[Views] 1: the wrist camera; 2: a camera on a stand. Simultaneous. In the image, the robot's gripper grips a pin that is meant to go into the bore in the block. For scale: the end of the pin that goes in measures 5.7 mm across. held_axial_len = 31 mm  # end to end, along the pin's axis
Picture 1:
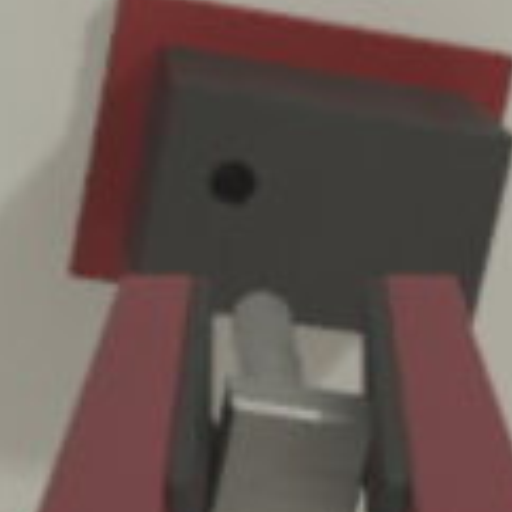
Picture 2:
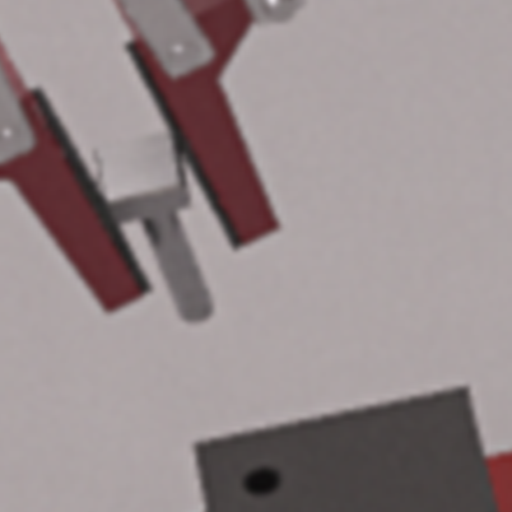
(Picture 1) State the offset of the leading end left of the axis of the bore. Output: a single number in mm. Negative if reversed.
3

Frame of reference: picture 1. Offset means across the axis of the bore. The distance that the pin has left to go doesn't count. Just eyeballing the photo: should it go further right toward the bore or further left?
It should go further right.

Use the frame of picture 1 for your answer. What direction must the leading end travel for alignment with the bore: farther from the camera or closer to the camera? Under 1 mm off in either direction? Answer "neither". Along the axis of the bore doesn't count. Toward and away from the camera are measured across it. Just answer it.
neither

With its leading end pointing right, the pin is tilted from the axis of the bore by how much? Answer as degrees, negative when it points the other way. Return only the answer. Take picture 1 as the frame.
4

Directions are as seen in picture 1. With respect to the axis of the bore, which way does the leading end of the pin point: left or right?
right
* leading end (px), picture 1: (261,319)
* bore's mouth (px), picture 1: (232,184)
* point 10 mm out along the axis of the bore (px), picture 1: (242,208)
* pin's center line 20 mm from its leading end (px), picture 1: (278,413)
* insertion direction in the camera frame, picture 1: [-0.16, -0.21, 0.96]
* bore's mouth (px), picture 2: (262,481)
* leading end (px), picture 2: (196,309)
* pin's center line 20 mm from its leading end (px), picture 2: (160,219)
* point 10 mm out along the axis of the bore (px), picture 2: (249,438)
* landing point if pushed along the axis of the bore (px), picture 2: (251,491)
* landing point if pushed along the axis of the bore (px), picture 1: (214,194)
